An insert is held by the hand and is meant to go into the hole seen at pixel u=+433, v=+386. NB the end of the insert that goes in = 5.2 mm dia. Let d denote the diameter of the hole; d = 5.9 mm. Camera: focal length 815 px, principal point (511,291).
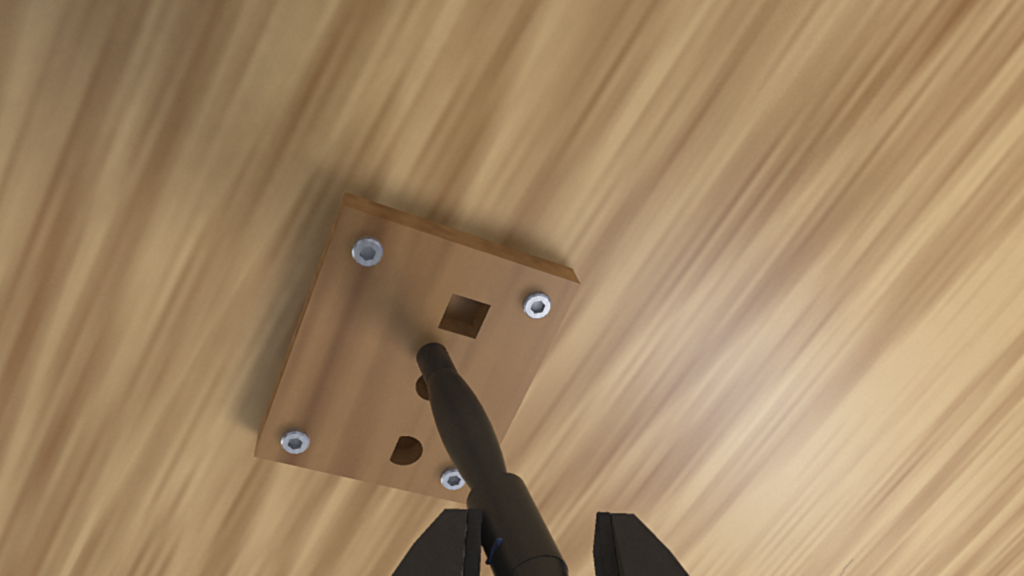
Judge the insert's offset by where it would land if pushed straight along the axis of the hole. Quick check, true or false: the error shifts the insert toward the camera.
True
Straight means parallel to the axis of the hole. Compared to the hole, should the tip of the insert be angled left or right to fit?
Right.
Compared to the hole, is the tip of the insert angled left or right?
Left.
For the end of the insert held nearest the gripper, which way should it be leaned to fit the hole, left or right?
left
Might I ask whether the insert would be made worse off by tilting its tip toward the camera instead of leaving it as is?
Yes
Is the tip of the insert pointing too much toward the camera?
Yes
